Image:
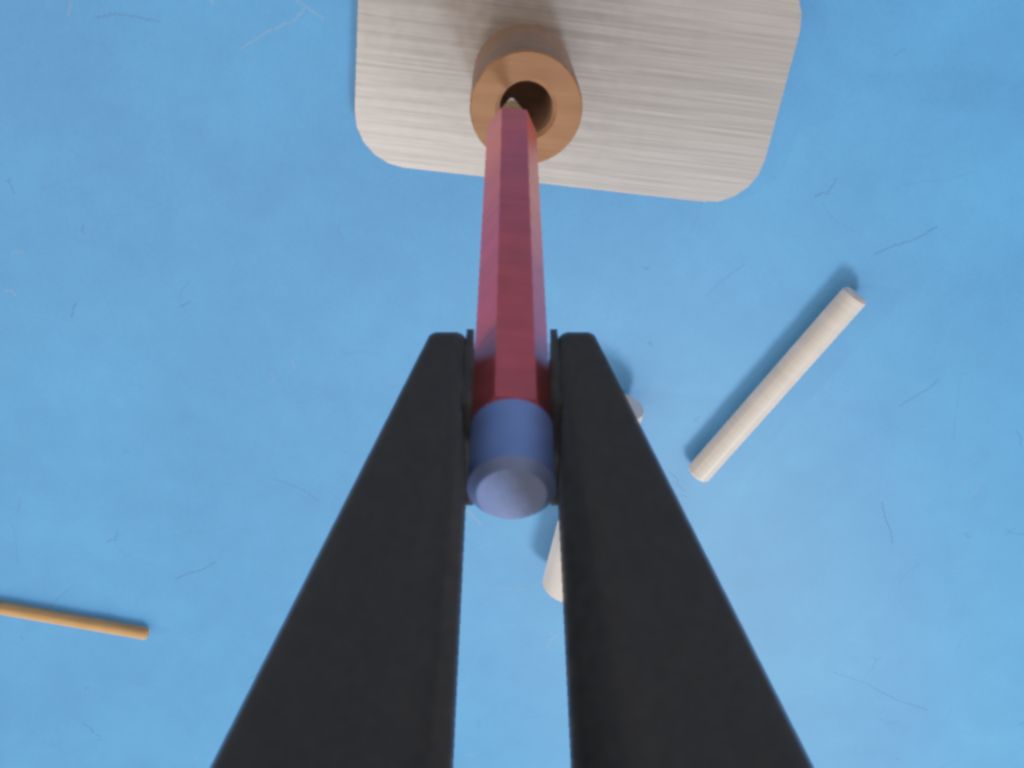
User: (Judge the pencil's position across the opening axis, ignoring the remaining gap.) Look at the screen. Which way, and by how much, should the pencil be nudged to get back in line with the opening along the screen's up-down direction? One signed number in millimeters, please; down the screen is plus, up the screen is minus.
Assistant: +2 mm

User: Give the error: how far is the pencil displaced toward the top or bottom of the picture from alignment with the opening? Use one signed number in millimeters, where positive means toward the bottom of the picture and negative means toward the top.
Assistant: -2 mm

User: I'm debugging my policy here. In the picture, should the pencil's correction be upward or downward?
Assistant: Downward

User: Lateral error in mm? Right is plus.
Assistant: -3 mm

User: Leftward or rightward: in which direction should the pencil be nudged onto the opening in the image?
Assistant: Rightward

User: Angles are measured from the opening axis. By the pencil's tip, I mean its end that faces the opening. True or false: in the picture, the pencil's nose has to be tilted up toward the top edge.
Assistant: False
